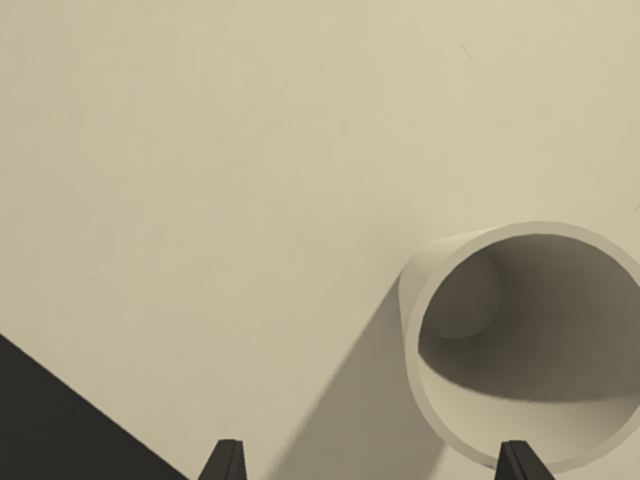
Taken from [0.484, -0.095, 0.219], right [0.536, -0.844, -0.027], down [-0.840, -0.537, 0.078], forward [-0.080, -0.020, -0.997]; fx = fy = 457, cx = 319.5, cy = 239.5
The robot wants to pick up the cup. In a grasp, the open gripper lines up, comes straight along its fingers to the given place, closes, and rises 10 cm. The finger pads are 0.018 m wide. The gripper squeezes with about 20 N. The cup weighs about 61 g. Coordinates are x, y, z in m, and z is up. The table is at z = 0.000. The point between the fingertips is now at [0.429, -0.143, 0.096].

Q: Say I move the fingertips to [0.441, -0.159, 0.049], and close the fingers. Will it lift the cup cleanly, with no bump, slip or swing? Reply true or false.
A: false

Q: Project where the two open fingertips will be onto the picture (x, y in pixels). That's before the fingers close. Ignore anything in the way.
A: [320, 388] and [505, 389]
